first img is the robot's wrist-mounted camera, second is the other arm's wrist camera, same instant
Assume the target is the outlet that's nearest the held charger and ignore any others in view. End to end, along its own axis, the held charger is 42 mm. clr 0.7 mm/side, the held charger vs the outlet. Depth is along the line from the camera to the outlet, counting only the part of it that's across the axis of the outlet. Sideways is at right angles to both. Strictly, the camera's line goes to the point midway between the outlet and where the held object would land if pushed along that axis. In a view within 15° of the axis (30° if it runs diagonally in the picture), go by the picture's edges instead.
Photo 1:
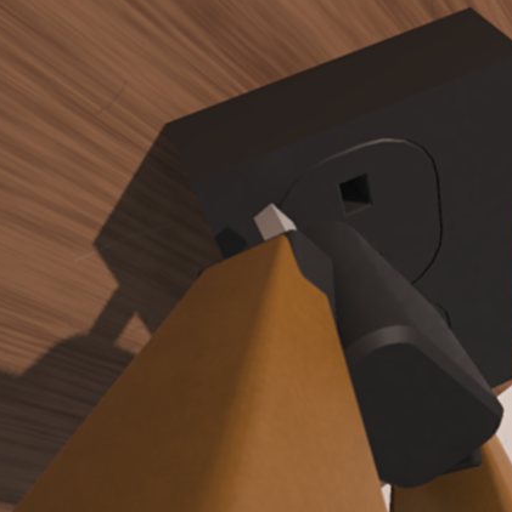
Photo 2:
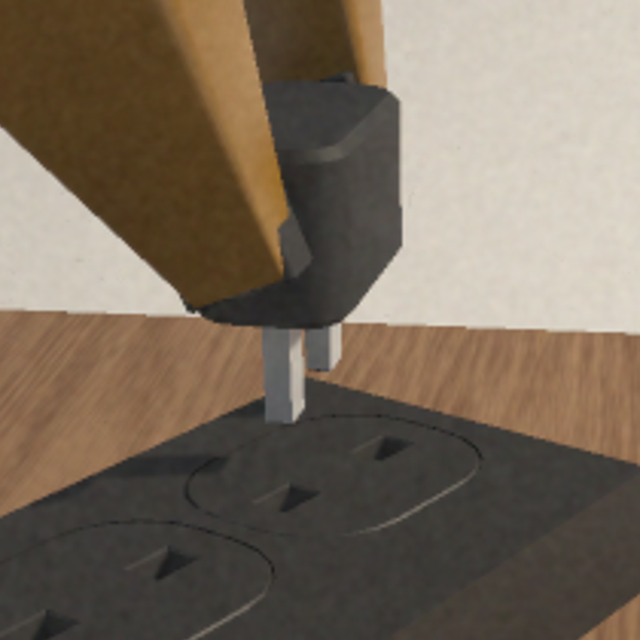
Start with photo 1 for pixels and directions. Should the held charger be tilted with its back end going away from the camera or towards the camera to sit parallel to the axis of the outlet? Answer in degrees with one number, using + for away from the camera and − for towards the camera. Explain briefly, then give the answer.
If it were straight, the held charger would be seen about 44° from end-on
It's seen about 44° from end-on
Its back end leans 44 - 44 = 0°
So: 0
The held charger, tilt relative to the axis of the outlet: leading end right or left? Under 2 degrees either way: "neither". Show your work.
Leading end at [307, 249]
30 mm back along its center line: [372, 365]
If it were straight, that would be at [372, 365]
The difference has a component of 0.0 px right
At about 6.29 px/mm, that's 0.0 / 6.29 = 0.0 mm
Its back end leans asin(0.0 / 30) = 0° that way
So: neither
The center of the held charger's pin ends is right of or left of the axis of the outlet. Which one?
left
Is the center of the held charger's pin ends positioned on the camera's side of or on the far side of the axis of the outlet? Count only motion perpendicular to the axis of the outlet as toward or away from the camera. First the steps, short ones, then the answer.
Photo 1: leading end at [307, 249], outlet at [363, 235]
Photo 2: leading end at [305, 390], outlet at [336, 471]
Let g be the gap along the axis, d the offset away from photo 1's camera, and s the offset to the right in photo 1
s ≈ -10.6 mm
In photo 1 it looks -3.7 mm out along the axis: 0.72 g + 0.7 d + 0.04 s = -3.7
In photo 2 it looks 12.3 mm out along the axis: 0.92 g - 0.36 d - 0.18 s = 12.3
Solving: g = 6.7 mm, d = -11.6 mm
So: camera's side
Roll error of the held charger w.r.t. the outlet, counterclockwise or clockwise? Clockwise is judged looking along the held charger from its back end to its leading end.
counterclockwise
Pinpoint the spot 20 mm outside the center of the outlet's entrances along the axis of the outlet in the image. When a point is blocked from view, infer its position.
[406, 300]
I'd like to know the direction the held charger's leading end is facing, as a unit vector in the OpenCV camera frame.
[-0.37, -0.68, 0.64]
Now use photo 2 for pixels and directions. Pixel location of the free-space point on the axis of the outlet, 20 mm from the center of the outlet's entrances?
[332, 342]
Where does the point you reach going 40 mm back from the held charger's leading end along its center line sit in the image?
[296, 129]
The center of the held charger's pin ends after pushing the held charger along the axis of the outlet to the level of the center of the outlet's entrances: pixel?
[306, 432]
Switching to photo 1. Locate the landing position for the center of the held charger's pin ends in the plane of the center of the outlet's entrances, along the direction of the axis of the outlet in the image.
[295, 227]
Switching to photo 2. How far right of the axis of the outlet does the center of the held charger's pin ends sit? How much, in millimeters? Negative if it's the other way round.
-4.1
